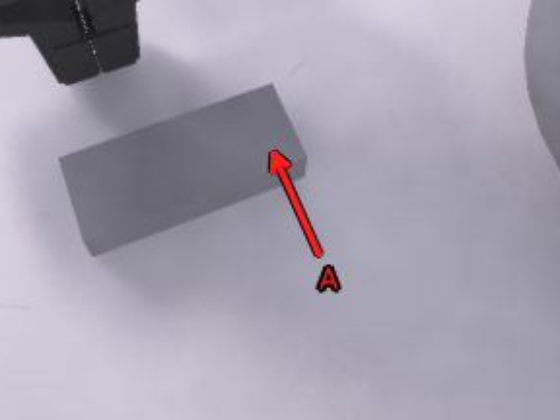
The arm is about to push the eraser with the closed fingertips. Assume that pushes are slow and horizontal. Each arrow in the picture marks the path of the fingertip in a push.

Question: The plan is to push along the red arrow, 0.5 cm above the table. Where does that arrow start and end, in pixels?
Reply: From (318, 254) to (273, 153)

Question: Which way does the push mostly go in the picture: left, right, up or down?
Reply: up

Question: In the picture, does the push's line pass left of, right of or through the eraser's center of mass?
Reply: Right of it

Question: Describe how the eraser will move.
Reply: It slides, and turns counterclockwise by about 25° (seen from above).
